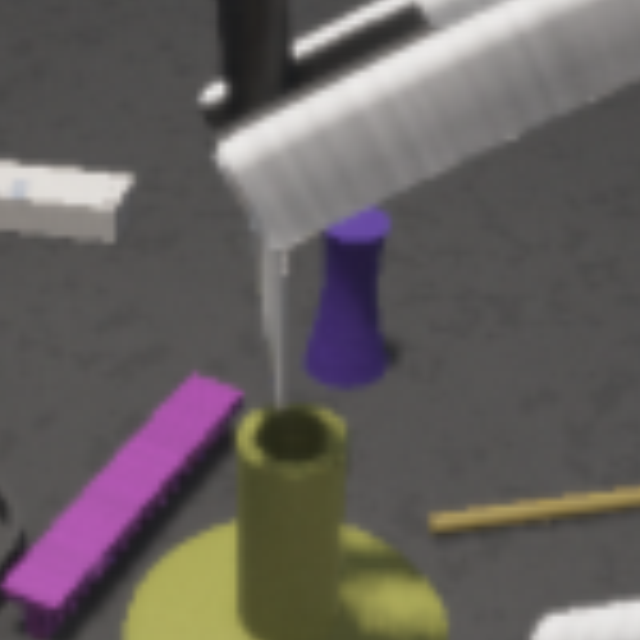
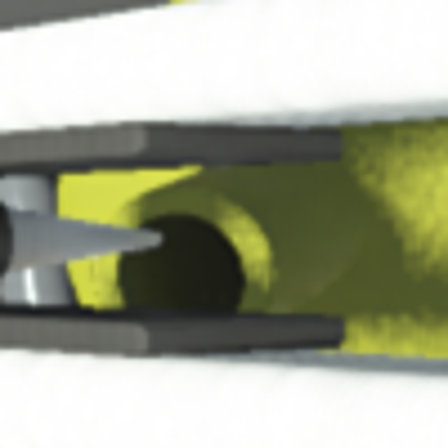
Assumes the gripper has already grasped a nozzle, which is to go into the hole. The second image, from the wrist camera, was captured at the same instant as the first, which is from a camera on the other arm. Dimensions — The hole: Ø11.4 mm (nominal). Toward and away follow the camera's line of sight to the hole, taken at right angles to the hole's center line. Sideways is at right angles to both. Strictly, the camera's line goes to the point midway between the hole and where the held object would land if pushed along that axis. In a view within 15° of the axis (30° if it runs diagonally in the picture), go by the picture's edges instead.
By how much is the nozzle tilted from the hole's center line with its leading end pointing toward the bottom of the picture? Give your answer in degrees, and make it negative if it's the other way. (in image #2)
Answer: 9
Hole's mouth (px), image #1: (293, 435)
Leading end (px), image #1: (281, 407)
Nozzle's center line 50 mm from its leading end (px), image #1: (258, 80)
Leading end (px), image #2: (154, 239)
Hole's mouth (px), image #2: (179, 276)
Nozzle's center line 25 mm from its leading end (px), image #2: (30, 239)
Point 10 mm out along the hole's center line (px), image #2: (143, 296)
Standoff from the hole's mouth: 2.4 mm
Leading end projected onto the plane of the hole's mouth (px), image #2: (163, 235)
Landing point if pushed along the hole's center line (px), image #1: (281, 419)
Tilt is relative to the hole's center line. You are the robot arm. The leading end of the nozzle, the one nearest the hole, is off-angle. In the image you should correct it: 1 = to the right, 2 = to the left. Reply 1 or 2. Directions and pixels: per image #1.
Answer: 2
